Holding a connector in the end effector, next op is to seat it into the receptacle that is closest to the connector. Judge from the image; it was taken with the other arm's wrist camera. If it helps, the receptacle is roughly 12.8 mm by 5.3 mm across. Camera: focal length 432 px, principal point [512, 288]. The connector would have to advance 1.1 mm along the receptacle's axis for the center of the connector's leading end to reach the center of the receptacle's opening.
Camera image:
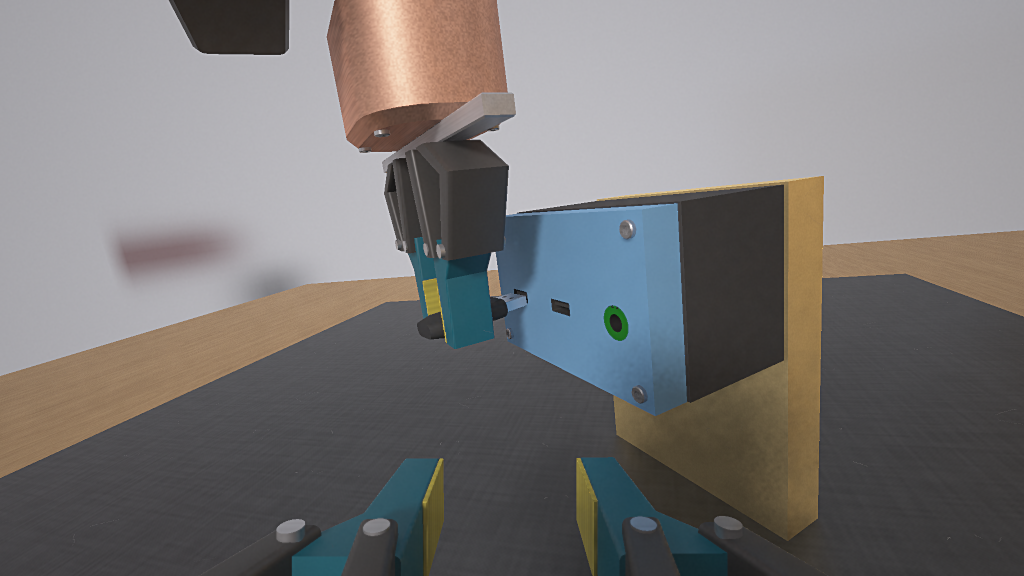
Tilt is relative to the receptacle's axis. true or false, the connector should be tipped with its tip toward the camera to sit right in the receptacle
true

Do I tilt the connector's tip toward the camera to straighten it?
Yes.

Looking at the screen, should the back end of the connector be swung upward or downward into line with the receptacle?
upward

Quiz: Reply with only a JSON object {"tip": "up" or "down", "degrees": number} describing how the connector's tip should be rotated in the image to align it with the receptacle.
{"tip": "down", "degrees": 4}

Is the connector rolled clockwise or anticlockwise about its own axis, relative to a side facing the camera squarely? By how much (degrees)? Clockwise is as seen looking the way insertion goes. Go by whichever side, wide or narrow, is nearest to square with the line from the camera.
17° clockwise

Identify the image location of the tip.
[518, 298]

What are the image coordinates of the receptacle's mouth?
[520, 295]

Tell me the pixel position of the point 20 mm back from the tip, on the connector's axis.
[482, 311]

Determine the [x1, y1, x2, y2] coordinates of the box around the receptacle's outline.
[513, 288, 528, 303]

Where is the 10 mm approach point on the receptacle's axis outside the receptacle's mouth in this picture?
[501, 300]

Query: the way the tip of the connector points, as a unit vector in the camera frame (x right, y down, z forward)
[0.79, -0.25, 0.55]
